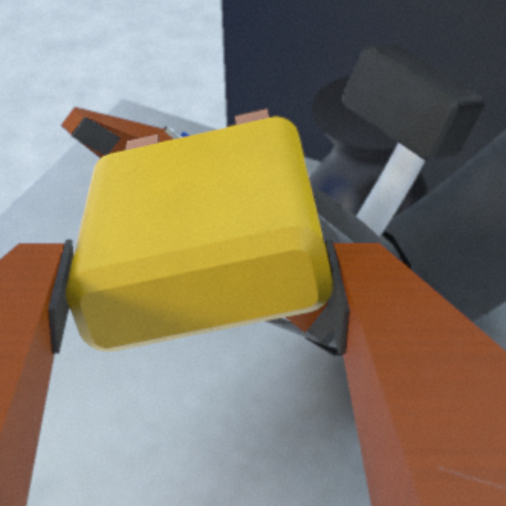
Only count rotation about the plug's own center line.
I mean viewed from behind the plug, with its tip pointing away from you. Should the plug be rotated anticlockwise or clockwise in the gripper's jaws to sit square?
Clockwise
